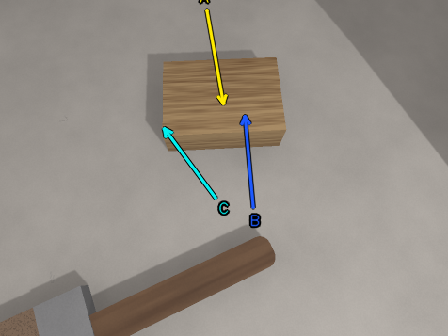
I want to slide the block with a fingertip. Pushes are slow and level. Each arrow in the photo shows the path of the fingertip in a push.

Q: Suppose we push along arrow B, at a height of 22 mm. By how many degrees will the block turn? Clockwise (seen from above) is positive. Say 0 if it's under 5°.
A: -12
